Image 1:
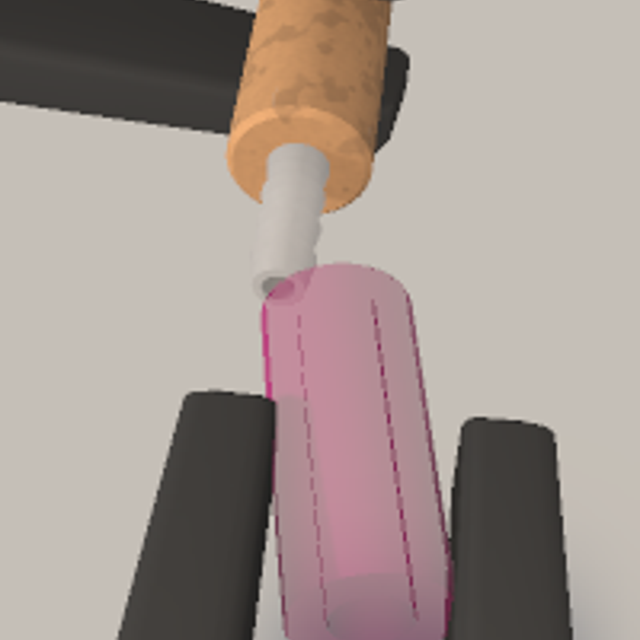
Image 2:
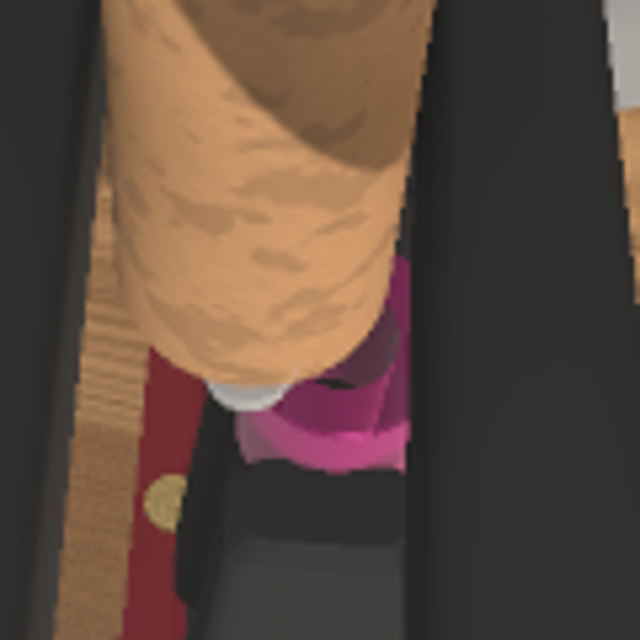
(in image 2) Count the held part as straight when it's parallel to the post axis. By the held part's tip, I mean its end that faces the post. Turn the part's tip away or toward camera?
away
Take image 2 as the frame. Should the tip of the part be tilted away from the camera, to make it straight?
Yes
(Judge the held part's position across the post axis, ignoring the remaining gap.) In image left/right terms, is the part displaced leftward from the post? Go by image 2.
No
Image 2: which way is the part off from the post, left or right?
right
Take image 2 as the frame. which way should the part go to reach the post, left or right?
left
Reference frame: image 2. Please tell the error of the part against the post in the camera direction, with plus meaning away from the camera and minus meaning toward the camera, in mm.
+4.9 mm
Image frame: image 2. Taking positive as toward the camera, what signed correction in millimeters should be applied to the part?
+4.9 mm
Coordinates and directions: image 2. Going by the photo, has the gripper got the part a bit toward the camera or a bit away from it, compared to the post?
A bit away from the camera, 4.9 mm.
